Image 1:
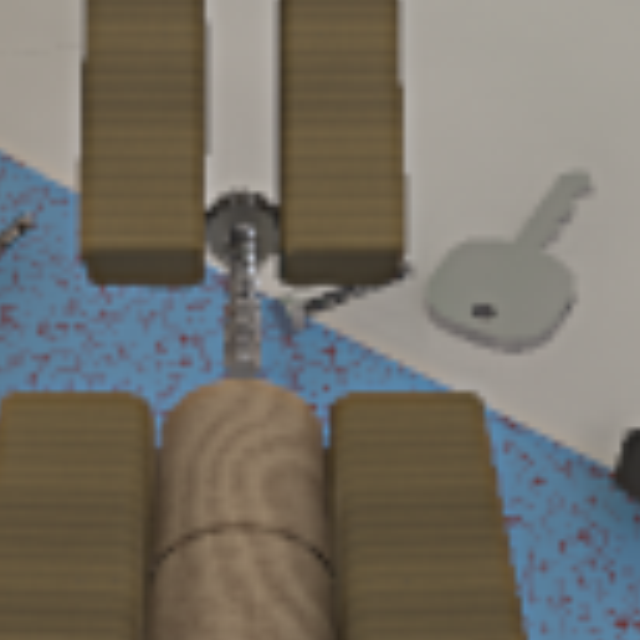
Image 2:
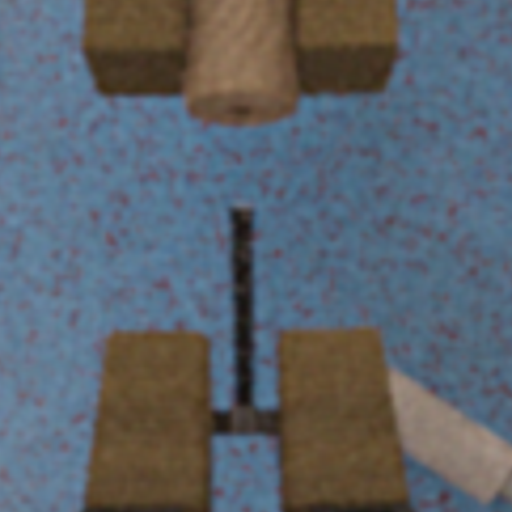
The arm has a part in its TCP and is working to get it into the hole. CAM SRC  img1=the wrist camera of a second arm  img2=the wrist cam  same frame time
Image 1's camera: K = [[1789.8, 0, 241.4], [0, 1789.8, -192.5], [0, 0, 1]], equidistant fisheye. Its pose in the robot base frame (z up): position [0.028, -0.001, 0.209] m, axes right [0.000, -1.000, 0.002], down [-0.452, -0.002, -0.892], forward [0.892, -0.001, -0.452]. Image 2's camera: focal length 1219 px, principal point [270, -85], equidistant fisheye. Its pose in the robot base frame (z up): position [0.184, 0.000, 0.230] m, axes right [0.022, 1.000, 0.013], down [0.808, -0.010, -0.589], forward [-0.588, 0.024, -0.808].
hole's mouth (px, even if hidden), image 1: [241, 441]
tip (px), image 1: [242, 369]
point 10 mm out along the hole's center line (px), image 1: [241, 364]
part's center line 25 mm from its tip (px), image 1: [242, 223]
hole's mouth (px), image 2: [241, 111]
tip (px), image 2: [241, 206]
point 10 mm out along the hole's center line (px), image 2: [242, 197]
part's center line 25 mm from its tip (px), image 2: [245, 433]
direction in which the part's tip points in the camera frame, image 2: [-0.02, -0.91, 0.41]
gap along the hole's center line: 10.8 mm
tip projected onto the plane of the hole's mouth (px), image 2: [240, 114]
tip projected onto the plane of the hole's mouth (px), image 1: [242, 451]
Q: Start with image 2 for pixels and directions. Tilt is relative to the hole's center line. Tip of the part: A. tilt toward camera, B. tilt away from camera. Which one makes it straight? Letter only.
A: B
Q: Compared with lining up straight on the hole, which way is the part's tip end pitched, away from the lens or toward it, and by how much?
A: Toward the lens, 3°
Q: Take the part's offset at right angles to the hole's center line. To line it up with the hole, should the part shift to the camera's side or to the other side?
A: the camera's side
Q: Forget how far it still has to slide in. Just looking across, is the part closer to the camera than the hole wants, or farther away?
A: farther away
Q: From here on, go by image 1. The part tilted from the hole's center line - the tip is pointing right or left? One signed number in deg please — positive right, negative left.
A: 0
